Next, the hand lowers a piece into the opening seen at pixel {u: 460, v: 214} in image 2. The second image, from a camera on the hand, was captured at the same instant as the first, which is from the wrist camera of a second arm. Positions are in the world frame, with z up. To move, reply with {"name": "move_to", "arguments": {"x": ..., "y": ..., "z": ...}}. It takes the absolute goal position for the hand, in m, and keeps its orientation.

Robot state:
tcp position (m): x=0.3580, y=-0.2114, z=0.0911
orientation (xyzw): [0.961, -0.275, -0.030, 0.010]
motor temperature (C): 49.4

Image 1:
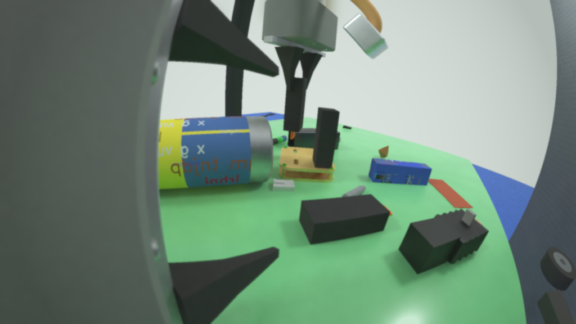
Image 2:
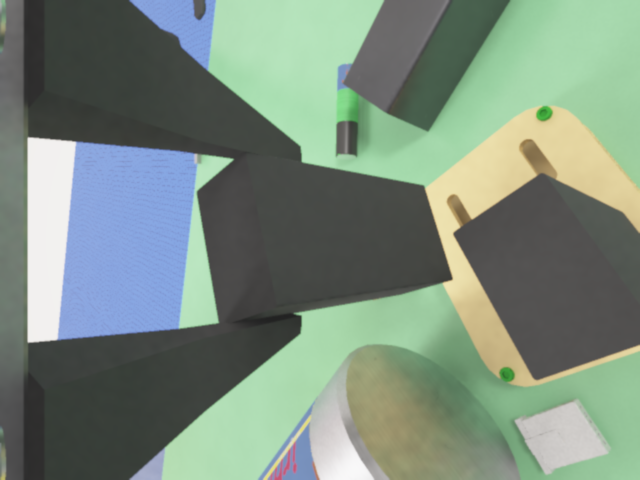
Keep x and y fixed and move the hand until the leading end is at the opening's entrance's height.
{"name": "move_to", "arguments": {"x": 0.3580, "y": -0.2114, "z": 0.0715}}
